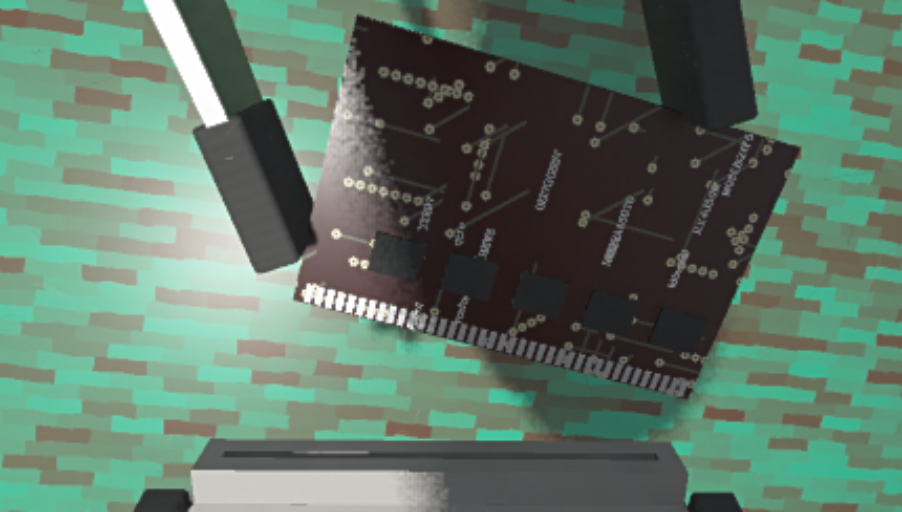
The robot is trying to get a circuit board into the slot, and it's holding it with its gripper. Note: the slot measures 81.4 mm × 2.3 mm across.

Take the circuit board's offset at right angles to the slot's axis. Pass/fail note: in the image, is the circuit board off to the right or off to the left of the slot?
Off to the right

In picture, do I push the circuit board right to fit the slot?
No

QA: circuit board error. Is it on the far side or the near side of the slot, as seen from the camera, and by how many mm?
Far side, 12 mm

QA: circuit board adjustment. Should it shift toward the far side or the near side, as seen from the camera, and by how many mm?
Near side, 12 mm

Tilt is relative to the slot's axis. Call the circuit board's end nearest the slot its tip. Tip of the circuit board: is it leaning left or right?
Left.

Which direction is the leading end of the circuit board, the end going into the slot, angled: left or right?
left
